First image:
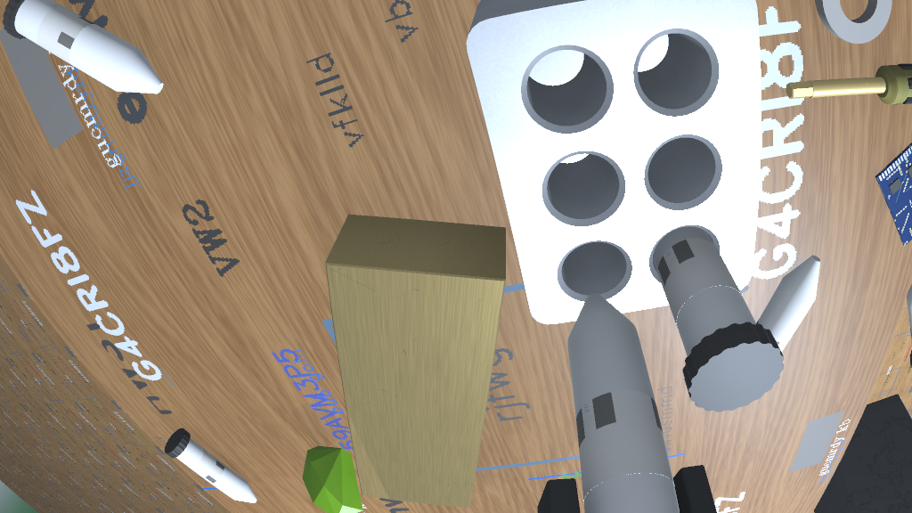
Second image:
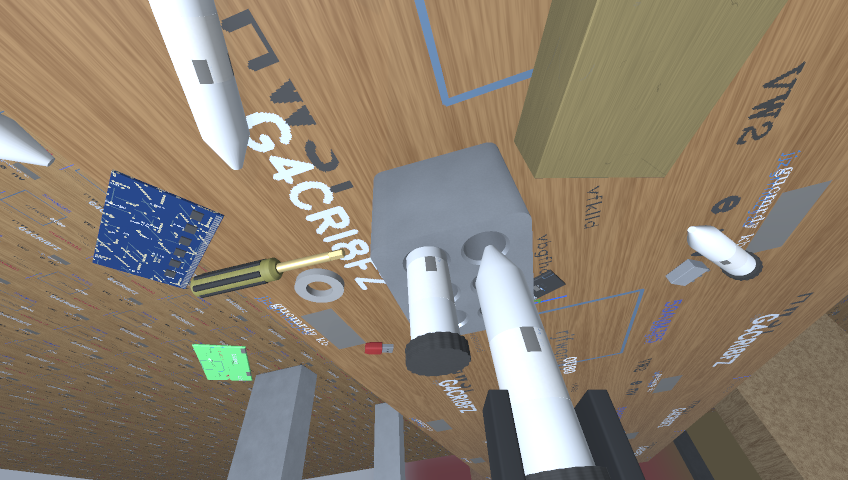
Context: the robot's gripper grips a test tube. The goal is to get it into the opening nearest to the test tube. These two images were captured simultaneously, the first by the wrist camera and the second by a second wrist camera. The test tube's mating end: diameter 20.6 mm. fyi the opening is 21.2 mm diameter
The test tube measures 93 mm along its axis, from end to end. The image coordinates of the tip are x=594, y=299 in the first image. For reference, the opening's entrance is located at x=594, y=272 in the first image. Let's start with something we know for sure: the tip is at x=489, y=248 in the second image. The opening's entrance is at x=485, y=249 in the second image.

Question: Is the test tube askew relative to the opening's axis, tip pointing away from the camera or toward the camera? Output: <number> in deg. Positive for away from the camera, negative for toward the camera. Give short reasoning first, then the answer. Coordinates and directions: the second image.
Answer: Tip at x=489, y=248
50 mm back along its center line: x=520, y=351
If it were straight, that would be at x=521, y=351
The difference has a component of 0.1 px toward the camera
At about 1.16 px/mm, that's 0.1 / 1.16 = 0.1 mm
Its rear end leans asin(0.1 / 50) = 0° that way
=> 0

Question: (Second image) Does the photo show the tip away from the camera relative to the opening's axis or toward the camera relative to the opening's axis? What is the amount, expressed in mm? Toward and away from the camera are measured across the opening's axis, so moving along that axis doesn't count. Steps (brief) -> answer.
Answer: The second image: tip at x=489, y=248, opening at x=485, y=249
The first image: tip at x=594, y=299, opening at x=594, y=272
Let g be the gap along the axis, d the offset away from the second image's camera, and s the offset to the right in the second image
s ≈ 2.0 mm
In the second image it looks 0.5 mm out along the axis: 0.76 g + 0.65 d - 0.01 s = 0.5
In the first image it looks 8.1 mm out along the axis: 0.62 g - 0.79 d - 0.01 s = 8.1
Solving: g = 5.7 mm, d = -5.8 mm
=> Toward, 5.8 mm

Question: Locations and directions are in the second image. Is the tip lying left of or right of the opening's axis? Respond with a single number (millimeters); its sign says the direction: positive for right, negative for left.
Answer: 2.0

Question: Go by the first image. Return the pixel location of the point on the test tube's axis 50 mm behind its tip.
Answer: x=619, y=429

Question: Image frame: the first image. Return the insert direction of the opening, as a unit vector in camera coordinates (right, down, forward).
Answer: [0.08, -0.58, 0.81]

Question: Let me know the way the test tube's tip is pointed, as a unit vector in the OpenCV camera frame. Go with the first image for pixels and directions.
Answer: [0.08, -0.58, 0.81]

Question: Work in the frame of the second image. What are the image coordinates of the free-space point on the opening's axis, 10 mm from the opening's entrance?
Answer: x=490, y=264

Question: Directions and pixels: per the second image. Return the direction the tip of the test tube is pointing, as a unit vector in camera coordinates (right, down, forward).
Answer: [-0.08, -0.71, 0.70]

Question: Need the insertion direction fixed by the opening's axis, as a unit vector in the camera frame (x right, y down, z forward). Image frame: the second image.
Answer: [-0.08, -0.71, 0.70]

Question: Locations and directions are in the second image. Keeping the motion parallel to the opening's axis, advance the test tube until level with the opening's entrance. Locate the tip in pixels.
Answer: x=487, y=240

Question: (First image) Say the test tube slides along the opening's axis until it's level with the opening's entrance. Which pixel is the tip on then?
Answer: x=591, y=288
